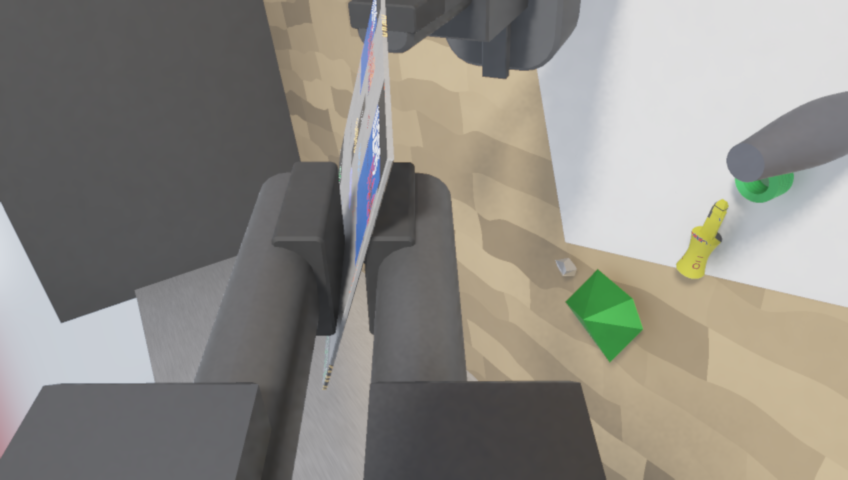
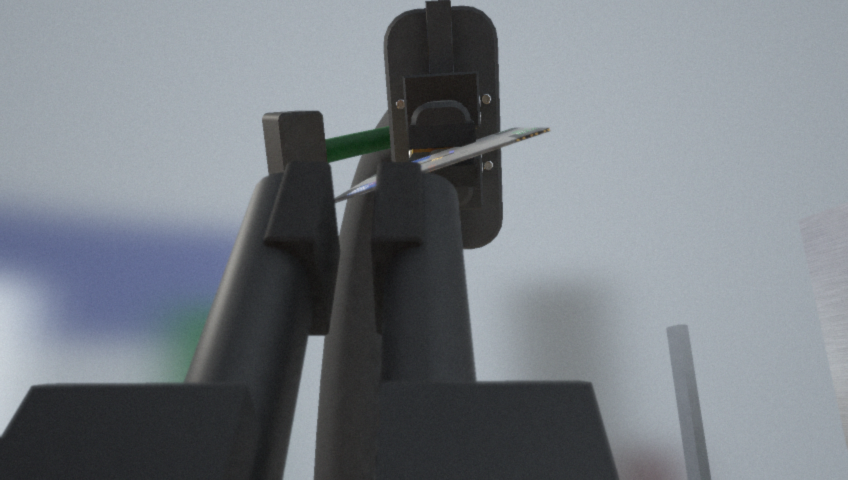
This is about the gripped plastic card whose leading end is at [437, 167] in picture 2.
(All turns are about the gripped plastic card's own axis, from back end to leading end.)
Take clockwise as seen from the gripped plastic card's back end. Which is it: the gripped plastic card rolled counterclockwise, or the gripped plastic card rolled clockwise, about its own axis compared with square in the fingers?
clockwise

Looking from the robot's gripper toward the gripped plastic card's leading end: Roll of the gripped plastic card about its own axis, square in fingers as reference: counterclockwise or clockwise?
clockwise

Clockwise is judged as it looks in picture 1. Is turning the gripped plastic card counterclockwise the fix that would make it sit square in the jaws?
yes
